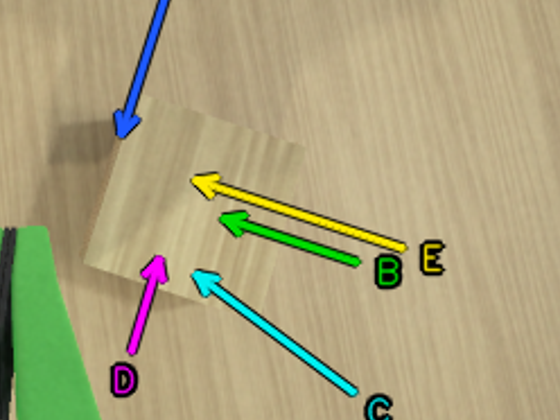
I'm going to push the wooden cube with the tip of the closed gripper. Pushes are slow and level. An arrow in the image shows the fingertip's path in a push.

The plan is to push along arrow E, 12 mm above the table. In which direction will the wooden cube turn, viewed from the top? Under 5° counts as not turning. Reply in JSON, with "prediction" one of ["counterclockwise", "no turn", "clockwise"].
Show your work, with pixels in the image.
The push goes from (402, 248) to (196, 180).
In the image, it goes mostly left.
The center of mass is at (181, 206). Projected to the push's height, it's at (176, 206).
The push's line passes above the center of mass.
Pushing left, above the center of mass, turns it counterclockwise.
Answer: {"prediction": "counterclockwise"}
